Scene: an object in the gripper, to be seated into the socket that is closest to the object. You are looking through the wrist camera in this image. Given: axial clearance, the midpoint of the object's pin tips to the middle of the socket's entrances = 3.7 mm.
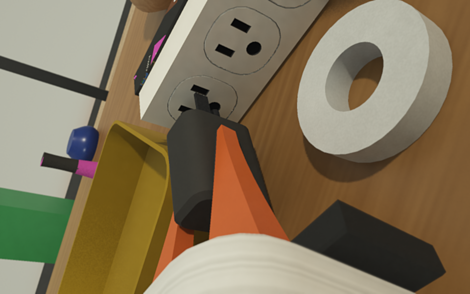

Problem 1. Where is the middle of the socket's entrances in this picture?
(203,103)
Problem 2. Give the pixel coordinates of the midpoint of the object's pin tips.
(203,108)
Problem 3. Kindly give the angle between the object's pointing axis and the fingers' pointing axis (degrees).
14°
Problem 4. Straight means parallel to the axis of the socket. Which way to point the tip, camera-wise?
Away from the camera.
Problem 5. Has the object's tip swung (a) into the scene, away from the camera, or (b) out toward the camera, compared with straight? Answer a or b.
b
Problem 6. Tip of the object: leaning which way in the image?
Right
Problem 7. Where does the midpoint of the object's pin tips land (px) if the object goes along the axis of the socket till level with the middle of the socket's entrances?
(202,103)
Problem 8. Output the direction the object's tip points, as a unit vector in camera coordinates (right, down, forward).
[-0.19, -0.73, 0.66]
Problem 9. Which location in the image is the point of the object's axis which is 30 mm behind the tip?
(212,156)
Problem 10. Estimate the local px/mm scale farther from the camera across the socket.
1.7
